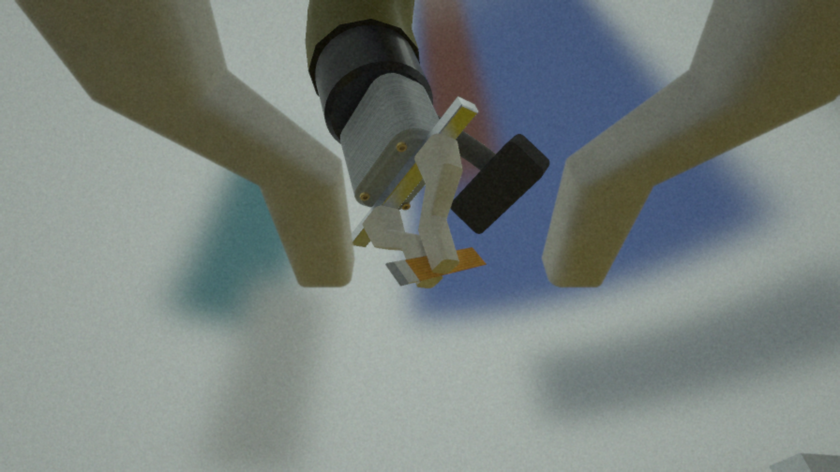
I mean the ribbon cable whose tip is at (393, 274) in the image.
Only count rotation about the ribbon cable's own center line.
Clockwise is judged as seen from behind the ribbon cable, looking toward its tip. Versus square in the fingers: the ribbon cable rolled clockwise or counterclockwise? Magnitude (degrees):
Clockwise, 7°
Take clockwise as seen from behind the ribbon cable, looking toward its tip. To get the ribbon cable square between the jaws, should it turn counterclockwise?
Yes
